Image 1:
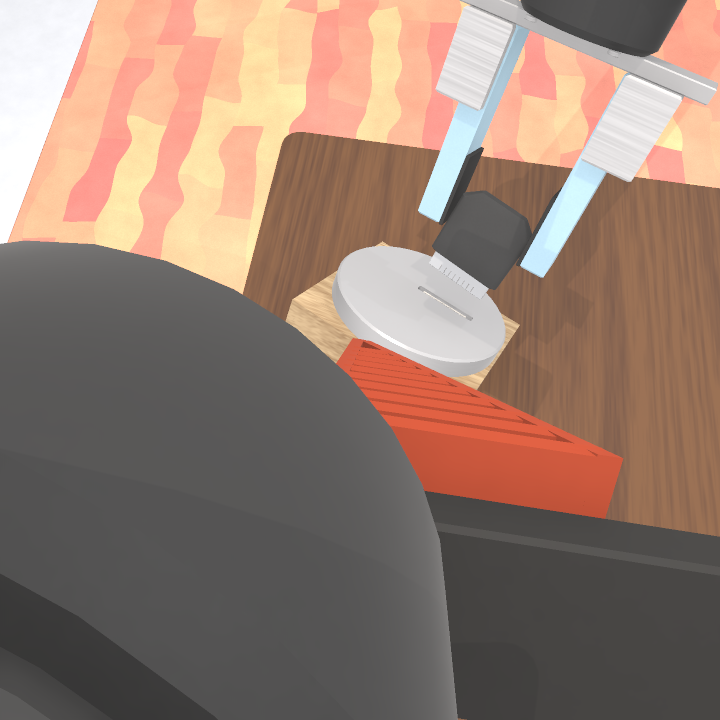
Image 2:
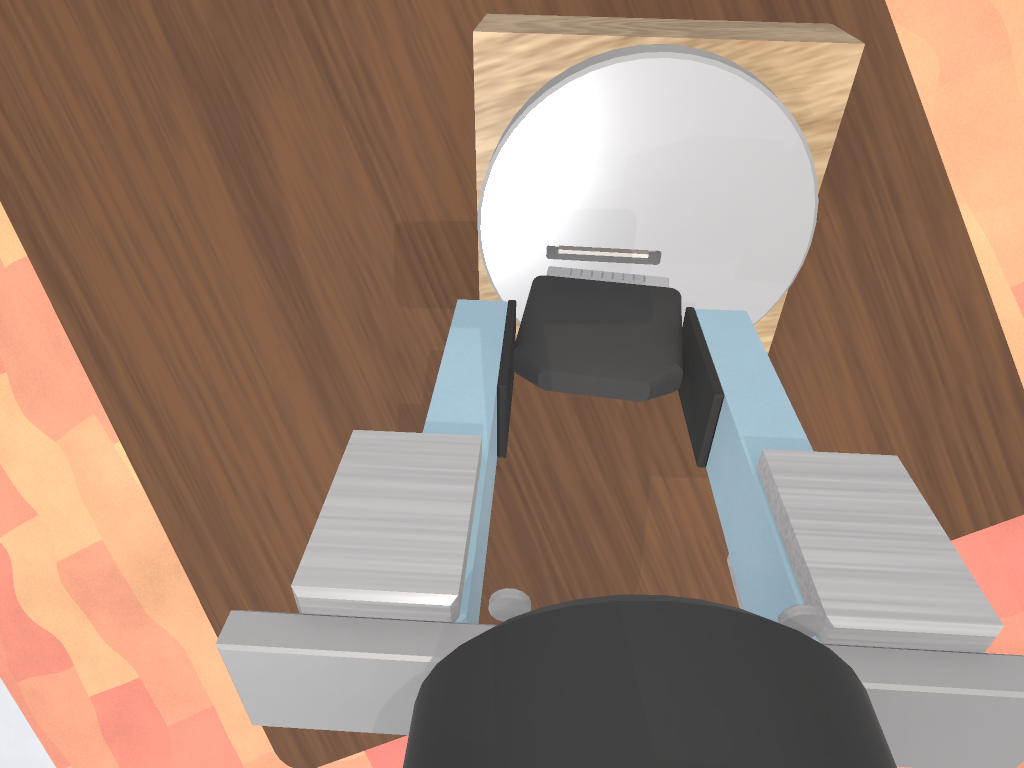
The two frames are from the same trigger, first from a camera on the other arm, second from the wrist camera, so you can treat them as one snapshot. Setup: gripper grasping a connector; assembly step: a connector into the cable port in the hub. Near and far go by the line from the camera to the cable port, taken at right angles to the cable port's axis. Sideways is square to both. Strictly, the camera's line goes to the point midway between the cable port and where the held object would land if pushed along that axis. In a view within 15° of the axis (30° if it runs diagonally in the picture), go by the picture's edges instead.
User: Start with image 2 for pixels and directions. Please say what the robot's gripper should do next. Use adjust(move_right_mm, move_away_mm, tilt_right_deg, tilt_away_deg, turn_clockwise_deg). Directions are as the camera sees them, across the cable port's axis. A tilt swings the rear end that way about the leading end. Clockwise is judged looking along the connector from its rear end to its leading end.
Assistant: adjust(-1.0, 0.5, 5, -4, 0)
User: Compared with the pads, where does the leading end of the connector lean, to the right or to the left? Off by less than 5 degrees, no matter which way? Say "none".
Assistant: Right
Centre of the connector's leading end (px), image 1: [455, 280]
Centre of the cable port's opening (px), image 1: [445, 303]
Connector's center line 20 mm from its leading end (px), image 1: [474, 250]
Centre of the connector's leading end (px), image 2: [607, 277]
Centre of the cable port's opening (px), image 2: [603, 254]
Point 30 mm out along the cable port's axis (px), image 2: [604, 304]
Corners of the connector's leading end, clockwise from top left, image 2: [548, 265], [669, 277], [666, 289], [547, 277]
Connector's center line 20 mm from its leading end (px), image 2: [602, 317]
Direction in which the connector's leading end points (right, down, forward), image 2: [0.18, -0.67, 0.73]
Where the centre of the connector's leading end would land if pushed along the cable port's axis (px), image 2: [606, 253]
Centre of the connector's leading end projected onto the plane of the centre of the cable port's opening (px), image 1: [443, 302]
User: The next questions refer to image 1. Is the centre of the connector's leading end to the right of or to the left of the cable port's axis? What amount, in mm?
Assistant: Left, 1 mm
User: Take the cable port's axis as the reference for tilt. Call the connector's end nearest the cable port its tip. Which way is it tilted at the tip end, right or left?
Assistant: left
